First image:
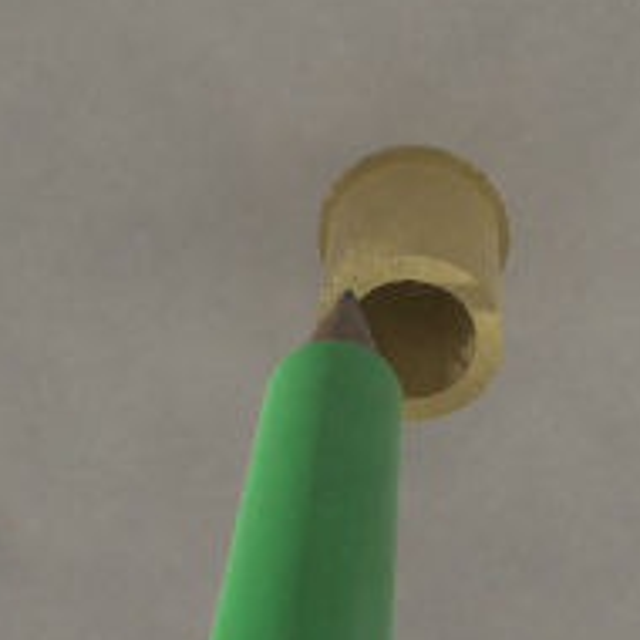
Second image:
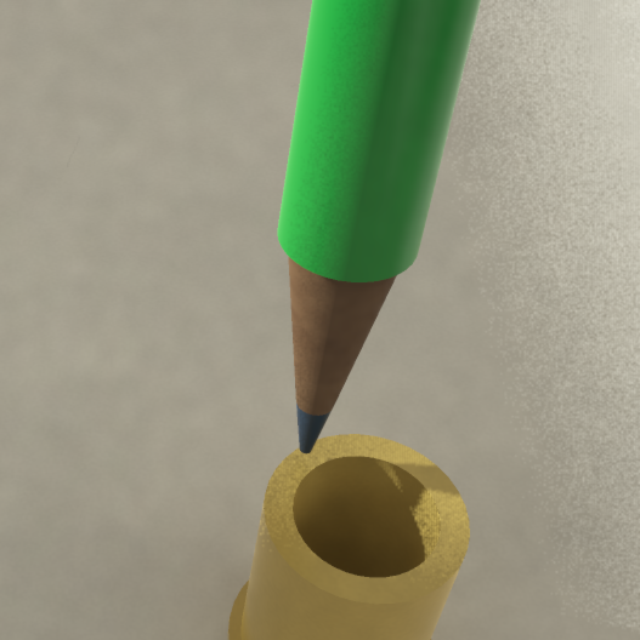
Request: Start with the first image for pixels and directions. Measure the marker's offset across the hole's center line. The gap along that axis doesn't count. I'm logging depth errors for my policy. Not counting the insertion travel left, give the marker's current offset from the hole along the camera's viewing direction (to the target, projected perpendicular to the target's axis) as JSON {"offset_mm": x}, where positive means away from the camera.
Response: {"offset_mm": -8}

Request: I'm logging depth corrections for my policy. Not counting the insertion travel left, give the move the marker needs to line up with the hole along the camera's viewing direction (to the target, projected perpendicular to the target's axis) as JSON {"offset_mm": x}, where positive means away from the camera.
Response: {"offset_mm": 8}

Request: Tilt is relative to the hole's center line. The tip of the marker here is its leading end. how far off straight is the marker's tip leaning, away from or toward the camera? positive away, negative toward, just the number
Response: +6°

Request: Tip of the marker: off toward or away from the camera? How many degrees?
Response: Away, 6°

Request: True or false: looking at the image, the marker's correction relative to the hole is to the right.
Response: True

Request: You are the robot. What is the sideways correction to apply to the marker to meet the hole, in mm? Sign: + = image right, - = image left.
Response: +10 mm

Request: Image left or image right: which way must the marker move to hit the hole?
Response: Image right
